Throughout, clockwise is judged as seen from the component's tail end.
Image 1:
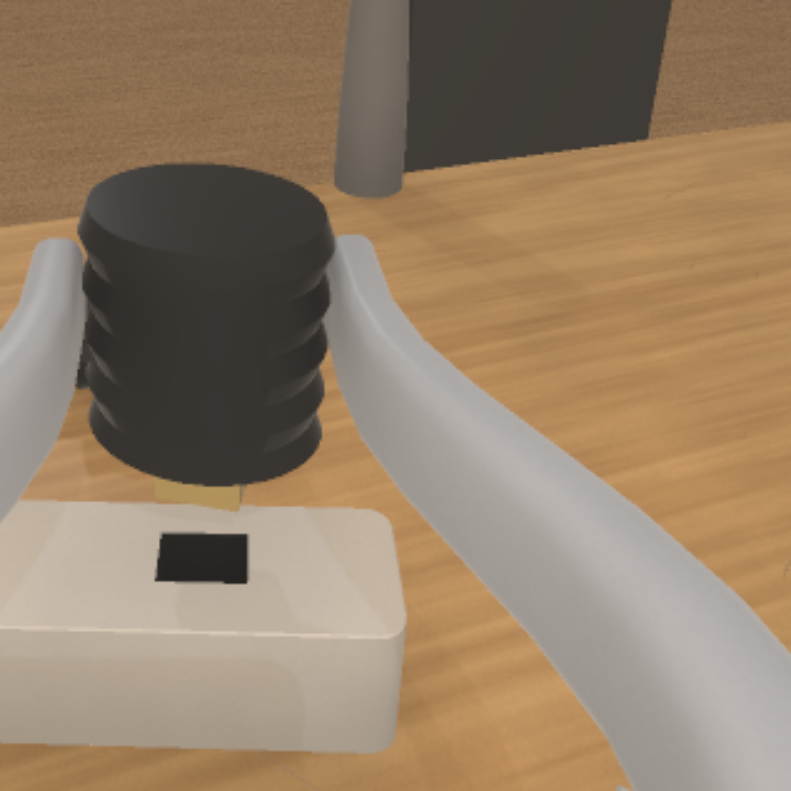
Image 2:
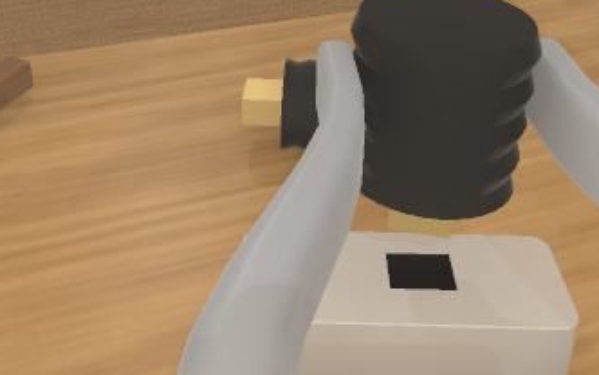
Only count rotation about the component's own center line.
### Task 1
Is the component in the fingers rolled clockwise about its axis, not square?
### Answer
Yes
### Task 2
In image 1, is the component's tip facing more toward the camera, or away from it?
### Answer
Away
